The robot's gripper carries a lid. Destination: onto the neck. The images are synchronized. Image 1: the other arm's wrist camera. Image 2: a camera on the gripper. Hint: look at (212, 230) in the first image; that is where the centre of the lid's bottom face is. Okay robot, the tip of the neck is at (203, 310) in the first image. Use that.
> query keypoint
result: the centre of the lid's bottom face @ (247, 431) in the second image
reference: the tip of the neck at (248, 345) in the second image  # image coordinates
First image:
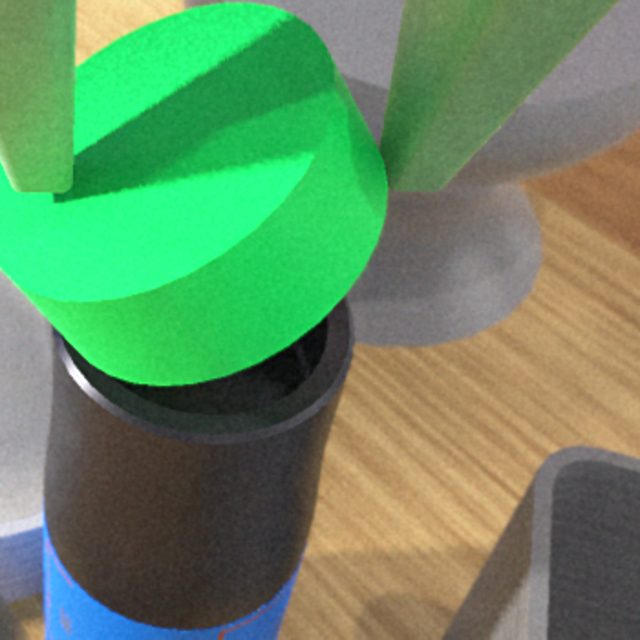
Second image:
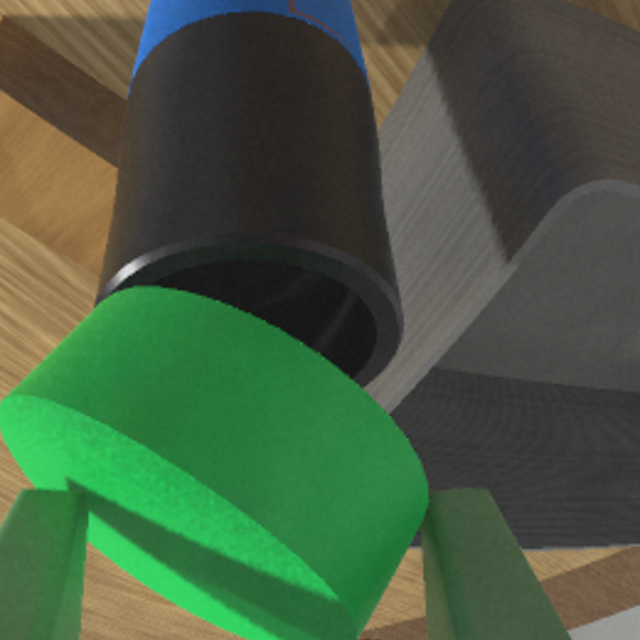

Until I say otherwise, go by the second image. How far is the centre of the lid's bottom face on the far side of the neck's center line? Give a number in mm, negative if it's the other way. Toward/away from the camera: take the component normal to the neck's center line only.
-1.5

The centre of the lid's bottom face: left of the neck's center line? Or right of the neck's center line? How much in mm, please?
0.0 mm

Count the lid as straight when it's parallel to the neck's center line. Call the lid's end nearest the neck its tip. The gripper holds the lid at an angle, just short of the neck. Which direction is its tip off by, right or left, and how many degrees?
Right, 31 degrees

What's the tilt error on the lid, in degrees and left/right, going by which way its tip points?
31° right

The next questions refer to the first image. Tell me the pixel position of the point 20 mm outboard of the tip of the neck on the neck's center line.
(218, 203)

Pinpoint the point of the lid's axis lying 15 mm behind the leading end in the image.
(156, 152)

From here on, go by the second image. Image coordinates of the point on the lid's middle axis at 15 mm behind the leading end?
(173, 529)

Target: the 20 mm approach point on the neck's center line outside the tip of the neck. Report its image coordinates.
(247, 483)

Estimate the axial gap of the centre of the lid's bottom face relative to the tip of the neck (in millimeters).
13.8 mm

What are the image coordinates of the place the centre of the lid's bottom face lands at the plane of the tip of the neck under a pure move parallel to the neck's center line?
(248, 338)

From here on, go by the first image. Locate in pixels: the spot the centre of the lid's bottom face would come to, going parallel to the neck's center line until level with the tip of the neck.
(201, 301)
